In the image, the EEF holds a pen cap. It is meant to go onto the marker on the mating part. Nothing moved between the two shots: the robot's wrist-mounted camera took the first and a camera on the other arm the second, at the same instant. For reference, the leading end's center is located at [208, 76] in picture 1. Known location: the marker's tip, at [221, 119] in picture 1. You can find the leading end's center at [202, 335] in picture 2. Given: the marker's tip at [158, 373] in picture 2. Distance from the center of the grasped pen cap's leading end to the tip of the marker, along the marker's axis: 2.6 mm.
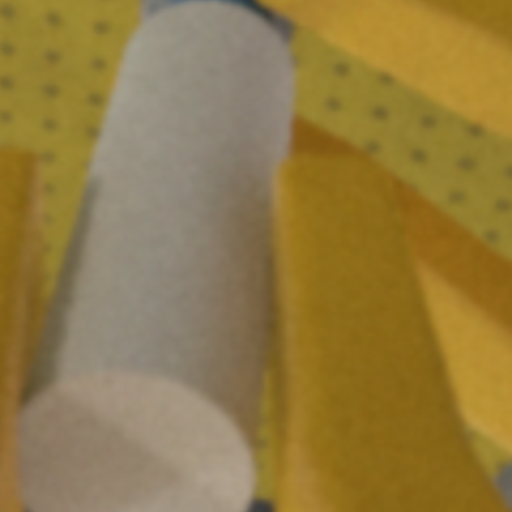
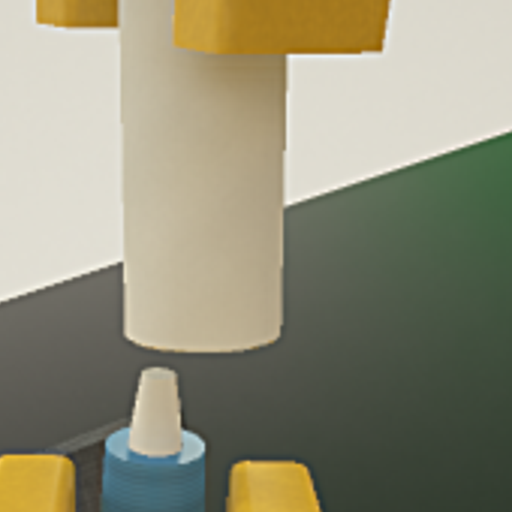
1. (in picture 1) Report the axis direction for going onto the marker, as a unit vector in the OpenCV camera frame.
[0.02, -0.51, 0.86]

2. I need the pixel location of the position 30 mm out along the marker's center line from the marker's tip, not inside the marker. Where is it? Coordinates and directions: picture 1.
[228, 319]

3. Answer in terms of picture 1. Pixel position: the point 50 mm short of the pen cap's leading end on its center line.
[132, 454]

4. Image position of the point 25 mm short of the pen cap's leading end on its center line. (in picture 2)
[203, 71]

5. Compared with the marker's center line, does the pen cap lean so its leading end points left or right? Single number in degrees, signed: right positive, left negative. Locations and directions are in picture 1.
6

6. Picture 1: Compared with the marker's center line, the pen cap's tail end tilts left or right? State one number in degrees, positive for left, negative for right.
6

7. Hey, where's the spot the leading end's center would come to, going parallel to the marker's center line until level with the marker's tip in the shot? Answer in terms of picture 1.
[208, 62]

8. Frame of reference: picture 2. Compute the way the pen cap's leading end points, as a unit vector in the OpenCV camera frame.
[0.01, 0.95, 0.32]

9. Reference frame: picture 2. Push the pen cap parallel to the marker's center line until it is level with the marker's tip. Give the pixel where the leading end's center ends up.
[201, 360]

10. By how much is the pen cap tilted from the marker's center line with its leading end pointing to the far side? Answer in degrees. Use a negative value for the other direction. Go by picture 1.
1

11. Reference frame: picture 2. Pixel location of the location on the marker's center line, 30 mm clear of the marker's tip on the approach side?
[173, 47]

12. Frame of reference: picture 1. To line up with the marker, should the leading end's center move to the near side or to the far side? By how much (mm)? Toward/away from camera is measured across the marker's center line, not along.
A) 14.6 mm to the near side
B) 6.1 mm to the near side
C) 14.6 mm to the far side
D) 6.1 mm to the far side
D

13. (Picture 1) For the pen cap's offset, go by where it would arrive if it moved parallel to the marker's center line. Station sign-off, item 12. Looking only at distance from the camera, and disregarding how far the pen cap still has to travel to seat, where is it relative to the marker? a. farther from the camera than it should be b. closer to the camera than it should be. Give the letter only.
b

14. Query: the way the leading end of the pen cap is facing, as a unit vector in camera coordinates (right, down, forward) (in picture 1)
[0.13, -0.50, 0.86]
